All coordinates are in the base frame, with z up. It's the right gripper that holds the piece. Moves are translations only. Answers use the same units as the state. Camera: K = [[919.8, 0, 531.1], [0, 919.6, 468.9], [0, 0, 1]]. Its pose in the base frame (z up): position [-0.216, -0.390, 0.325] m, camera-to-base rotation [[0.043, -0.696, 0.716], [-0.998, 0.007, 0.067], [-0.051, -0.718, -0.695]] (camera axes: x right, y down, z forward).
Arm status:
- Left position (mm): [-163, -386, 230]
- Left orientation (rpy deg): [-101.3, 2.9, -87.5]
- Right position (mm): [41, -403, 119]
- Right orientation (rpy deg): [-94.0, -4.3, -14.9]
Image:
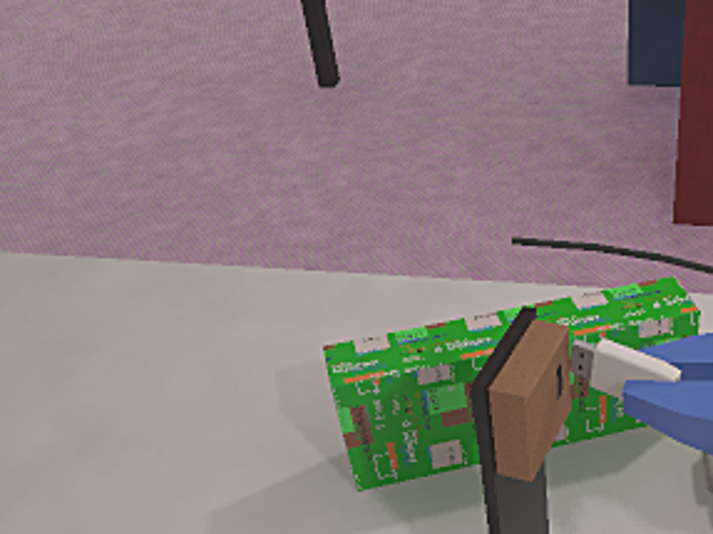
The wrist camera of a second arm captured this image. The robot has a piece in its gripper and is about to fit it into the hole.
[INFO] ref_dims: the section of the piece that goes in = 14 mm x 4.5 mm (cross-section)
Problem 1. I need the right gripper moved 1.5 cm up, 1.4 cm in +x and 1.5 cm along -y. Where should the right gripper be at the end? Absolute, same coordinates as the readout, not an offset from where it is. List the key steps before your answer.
Now at [41, -403, 119]
Move by [14, -15, 15]
x: 41 + 14 = 55
y: -403 - 15 = -418
z: 119 + 15 = 134
Answer: [55, -418, 134]

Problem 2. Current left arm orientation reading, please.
[-101.3, 2.9, -87.5]
